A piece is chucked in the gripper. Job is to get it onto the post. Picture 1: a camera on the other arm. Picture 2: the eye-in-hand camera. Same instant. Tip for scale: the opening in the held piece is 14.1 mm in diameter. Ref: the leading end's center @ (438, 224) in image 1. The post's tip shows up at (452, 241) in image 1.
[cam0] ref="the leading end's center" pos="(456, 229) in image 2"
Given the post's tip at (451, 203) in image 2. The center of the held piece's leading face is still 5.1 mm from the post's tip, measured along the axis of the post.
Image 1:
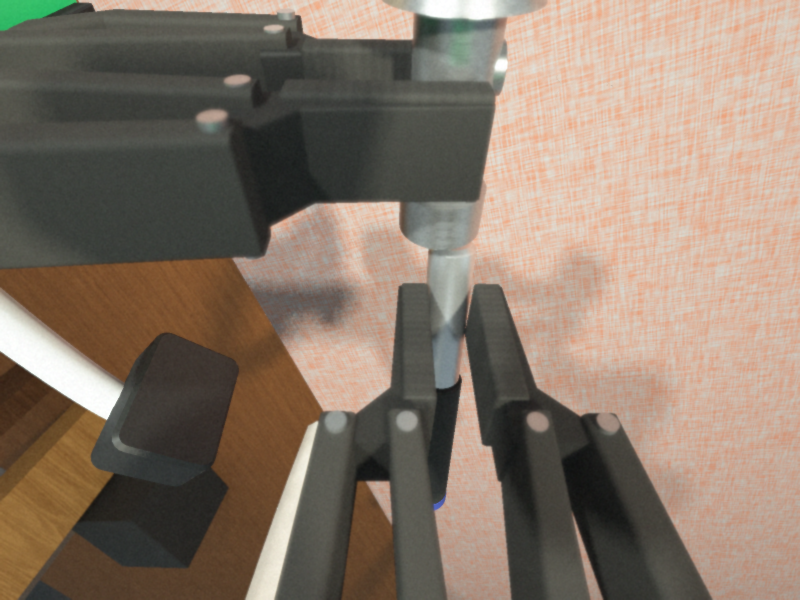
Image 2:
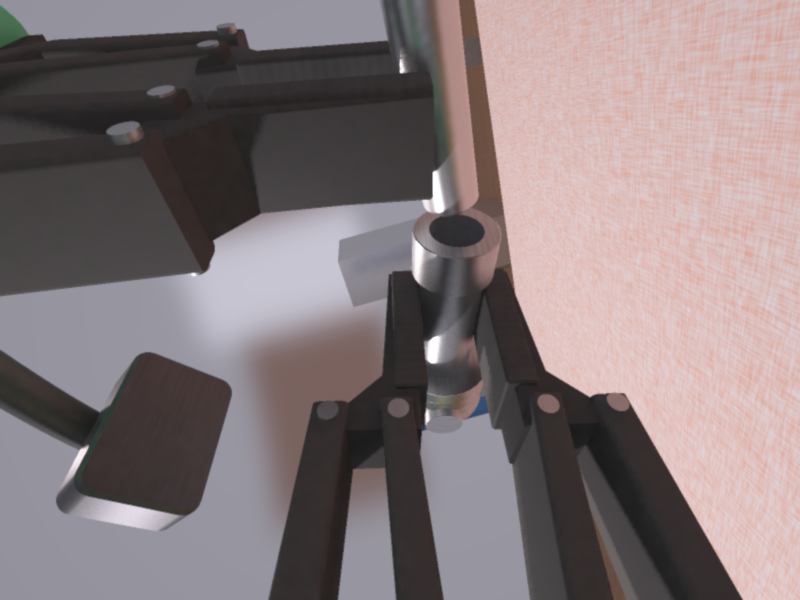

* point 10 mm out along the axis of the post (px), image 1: (456, 208)
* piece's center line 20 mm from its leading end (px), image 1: (445, 158)
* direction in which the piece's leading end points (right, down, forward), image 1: [-0.01, 0.68, 0.73]
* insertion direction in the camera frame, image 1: [-0.01, 0.82, 0.57]
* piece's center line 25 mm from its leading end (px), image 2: (448, 299)
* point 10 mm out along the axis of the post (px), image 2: (456, 234)
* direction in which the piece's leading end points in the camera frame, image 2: [-0.01, -0.70, -0.71]
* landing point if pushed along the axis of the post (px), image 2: (454, 213)
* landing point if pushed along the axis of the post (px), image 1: (437, 241)

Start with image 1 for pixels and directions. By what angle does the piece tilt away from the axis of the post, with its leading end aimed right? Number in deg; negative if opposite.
-1

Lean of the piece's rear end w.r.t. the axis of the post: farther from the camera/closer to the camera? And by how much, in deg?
13° closer

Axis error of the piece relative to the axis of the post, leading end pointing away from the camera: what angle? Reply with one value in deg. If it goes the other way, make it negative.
13

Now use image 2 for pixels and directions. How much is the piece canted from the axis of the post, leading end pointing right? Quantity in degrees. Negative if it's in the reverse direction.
13

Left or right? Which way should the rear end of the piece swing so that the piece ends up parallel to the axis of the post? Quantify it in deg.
13° right
